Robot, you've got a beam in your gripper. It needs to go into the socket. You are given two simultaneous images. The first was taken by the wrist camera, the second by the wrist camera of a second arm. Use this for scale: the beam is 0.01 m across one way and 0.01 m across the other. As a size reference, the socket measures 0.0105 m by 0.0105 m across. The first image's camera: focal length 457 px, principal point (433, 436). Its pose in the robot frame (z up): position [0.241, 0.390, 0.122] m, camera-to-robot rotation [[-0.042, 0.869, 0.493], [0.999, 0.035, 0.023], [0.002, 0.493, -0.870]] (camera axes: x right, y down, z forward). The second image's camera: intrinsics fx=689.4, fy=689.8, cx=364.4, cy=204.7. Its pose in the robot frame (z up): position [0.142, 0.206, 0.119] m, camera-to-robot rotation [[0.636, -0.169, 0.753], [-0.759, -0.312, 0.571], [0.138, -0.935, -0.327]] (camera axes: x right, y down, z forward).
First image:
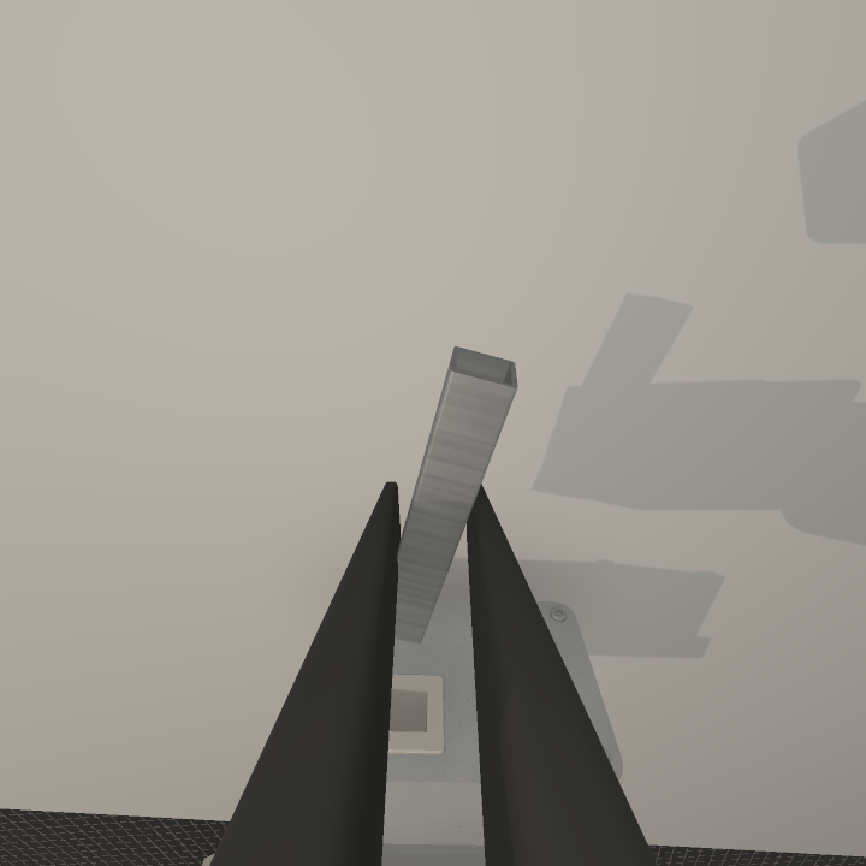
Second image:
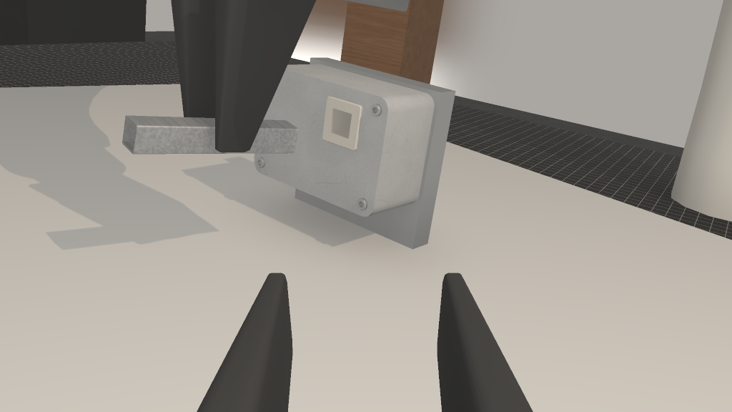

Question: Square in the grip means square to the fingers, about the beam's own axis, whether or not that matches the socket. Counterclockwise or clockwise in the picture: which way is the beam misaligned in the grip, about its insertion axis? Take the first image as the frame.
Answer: clockwise
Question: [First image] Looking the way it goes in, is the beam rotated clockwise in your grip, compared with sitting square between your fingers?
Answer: Yes
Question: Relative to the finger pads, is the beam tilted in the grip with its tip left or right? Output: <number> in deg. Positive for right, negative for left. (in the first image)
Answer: -13.5
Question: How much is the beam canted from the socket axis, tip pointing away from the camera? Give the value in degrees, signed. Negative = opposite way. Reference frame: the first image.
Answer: 3.7
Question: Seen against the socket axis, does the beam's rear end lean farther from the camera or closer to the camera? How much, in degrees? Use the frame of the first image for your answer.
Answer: closer, 3.7°
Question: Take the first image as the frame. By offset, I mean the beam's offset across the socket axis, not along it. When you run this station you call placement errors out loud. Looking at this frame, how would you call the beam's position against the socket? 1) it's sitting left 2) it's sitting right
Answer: 1
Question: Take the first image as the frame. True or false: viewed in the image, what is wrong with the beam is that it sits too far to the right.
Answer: False
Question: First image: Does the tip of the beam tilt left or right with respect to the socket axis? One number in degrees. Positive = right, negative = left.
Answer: -11.0
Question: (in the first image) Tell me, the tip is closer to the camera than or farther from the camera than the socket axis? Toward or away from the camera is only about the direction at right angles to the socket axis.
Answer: farther
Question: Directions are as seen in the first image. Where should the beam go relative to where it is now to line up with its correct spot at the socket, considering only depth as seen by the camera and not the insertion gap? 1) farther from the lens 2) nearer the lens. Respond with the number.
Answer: 2
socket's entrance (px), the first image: (406, 709)
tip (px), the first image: (402, 619)
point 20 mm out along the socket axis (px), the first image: (407, 659)
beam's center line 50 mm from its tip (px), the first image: (462, 433)
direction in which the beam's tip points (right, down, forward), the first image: [-0.23, 0.82, 0.53]
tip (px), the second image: (289, 136)
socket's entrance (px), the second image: (340, 123)
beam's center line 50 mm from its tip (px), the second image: (165, 135)
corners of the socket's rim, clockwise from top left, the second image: (333, 108), (351, 114), (348, 138), (329, 132)
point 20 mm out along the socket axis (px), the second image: (307, 127)
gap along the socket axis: 30.7 mm
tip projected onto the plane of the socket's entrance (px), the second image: (342, 129)
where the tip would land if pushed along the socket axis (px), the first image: (401, 700)
